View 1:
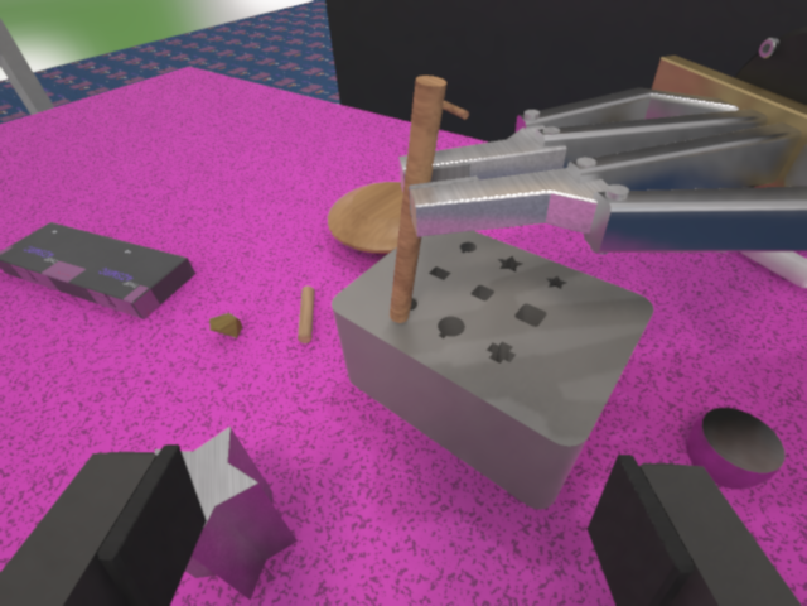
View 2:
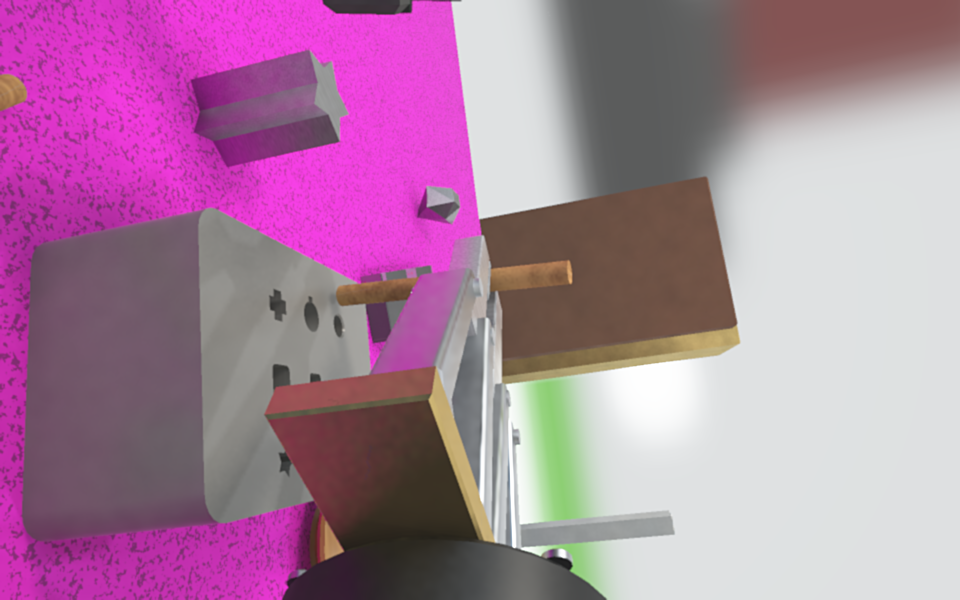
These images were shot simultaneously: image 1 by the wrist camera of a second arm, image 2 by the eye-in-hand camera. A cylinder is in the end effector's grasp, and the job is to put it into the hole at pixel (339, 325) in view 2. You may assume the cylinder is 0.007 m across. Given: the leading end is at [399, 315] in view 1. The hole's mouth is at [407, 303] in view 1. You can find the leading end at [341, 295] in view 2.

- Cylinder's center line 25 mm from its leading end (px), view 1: [406, 260]
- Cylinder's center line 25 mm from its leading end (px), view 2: [409, 288]
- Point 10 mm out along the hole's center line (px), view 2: [366, 321]
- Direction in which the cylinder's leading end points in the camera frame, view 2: [-0.94, 0.09, 0.32]
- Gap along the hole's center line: 3 mm
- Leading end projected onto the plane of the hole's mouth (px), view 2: [332, 297]
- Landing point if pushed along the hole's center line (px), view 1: [399, 322]
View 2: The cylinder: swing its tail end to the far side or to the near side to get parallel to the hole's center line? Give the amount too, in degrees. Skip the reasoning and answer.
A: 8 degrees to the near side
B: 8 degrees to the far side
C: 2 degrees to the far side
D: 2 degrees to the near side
B
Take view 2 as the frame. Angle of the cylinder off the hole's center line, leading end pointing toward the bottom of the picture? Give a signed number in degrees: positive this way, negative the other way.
-4
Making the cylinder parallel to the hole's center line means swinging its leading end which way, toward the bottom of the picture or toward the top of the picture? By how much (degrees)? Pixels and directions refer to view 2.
4 degrees down
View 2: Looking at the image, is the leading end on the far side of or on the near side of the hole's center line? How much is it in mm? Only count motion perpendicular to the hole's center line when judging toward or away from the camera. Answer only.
2 mm to the near side
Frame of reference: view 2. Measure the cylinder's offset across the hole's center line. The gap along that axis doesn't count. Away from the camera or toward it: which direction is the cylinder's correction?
Away from the camera.
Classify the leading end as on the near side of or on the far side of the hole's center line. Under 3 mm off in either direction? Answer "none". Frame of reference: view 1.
Near side
